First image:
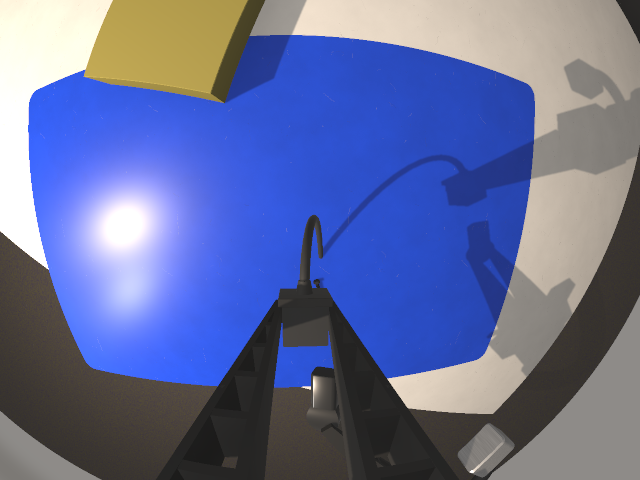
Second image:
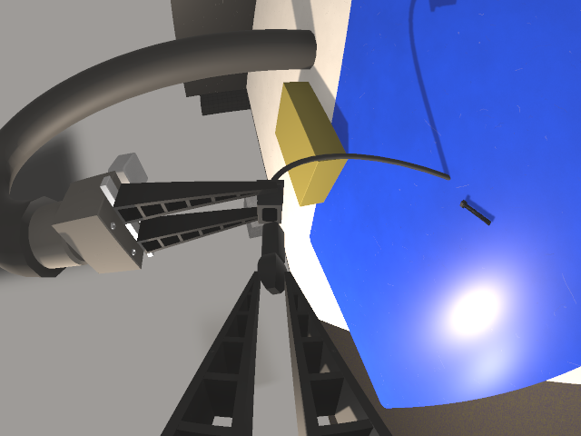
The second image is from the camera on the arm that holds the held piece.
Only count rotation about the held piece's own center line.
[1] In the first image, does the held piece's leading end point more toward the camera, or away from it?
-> toward

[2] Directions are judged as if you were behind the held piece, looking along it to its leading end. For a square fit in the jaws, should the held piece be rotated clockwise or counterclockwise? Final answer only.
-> clockwise

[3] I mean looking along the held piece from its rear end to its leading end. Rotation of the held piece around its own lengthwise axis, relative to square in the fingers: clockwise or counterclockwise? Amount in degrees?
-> counterclockwise, 23°

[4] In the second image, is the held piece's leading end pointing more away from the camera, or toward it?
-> away
